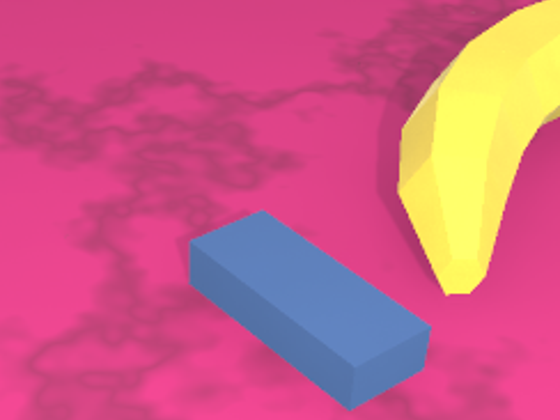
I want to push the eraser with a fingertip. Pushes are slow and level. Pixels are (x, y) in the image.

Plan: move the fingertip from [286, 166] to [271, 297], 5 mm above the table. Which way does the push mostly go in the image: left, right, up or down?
down

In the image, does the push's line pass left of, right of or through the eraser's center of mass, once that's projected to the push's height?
Left of it

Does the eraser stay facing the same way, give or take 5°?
No.
